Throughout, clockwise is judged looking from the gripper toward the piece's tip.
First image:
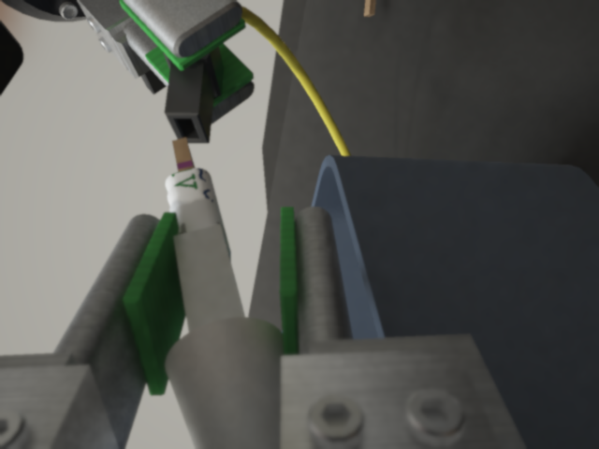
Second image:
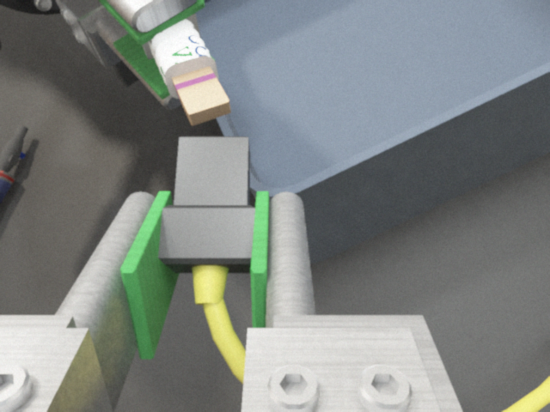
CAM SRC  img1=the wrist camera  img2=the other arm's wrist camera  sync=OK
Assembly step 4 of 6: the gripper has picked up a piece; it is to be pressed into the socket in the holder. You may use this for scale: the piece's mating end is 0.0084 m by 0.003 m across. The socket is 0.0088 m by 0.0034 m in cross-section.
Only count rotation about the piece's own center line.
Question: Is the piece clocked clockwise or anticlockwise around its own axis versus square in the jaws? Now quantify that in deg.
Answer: Anticlockwise, 2°
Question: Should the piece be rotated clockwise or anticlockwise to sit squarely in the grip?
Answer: Clockwise
